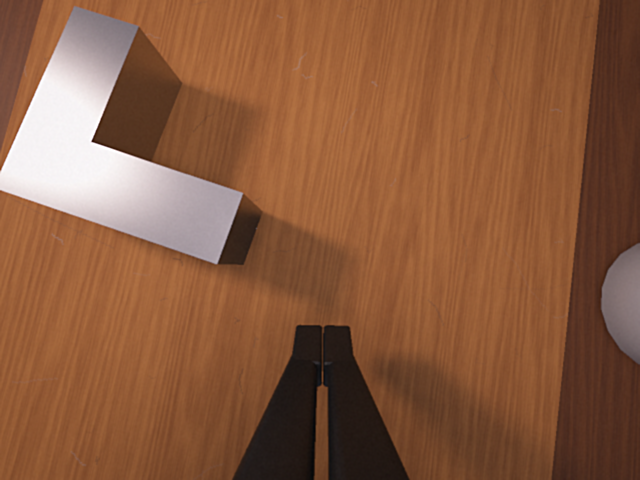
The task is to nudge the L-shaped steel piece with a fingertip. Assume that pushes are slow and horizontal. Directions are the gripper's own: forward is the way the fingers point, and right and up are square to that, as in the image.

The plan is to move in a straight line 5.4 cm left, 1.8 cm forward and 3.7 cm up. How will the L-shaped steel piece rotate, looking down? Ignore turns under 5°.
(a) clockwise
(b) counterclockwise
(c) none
c
